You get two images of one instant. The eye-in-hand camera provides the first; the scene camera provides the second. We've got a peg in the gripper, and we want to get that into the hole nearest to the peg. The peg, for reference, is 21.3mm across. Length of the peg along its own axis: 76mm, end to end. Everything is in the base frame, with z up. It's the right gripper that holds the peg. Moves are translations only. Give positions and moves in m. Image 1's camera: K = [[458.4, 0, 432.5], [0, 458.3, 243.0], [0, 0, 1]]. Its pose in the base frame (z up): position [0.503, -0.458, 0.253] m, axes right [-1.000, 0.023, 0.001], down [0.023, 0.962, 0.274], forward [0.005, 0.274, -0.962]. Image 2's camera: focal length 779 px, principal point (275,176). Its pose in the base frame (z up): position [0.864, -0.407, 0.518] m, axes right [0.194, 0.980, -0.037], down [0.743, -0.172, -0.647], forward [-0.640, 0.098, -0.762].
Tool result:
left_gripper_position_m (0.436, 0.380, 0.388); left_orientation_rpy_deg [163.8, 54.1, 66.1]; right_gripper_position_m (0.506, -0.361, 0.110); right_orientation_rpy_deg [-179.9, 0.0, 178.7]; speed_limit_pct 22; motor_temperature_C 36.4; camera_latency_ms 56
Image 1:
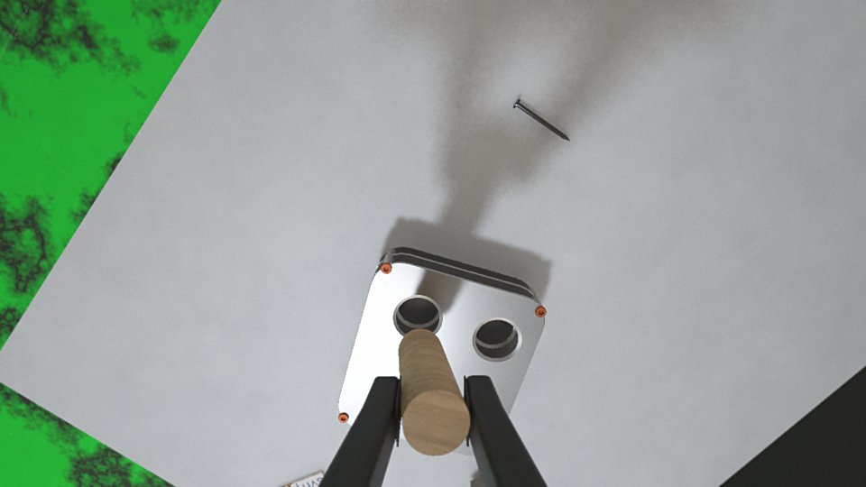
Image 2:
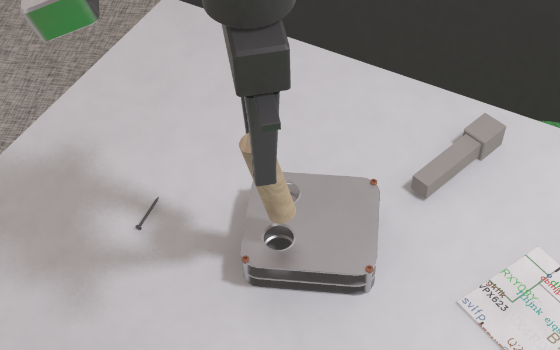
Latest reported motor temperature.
36.4 C
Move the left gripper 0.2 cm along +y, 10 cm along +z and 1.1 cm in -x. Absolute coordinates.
(0.425, 0.382, 0.488)
